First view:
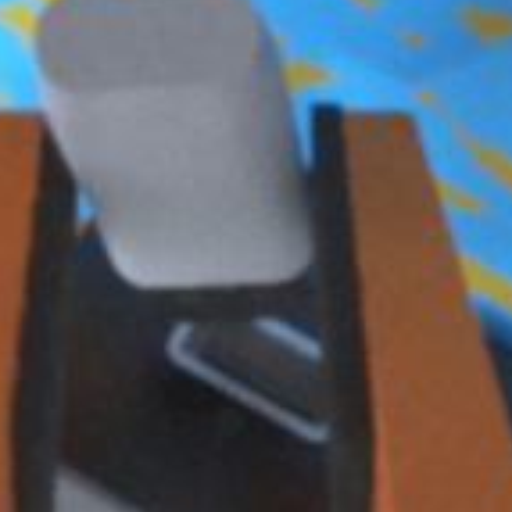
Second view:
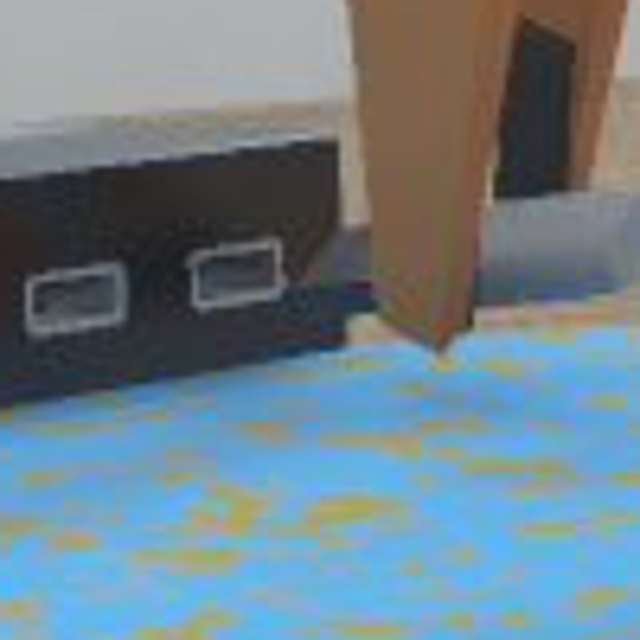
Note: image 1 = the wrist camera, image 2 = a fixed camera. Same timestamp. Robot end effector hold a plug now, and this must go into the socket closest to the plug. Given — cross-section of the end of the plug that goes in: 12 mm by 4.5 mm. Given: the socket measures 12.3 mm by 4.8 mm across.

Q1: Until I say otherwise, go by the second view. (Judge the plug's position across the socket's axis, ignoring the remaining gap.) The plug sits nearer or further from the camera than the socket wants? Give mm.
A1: Further, 3.0 mm.
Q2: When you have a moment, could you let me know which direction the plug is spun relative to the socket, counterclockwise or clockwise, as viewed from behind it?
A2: Counterclockwise
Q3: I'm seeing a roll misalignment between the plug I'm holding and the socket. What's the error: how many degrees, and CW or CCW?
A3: 29° CCW
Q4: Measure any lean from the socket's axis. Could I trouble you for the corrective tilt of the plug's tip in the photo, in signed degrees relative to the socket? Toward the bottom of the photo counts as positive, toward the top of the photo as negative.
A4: -6°
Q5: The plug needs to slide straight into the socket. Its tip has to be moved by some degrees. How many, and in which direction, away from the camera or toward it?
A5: 6 degrees, away from the camera.
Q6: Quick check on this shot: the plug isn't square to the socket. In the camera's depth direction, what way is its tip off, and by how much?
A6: Toward the camera, 6°
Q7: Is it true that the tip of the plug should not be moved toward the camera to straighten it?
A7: Yes
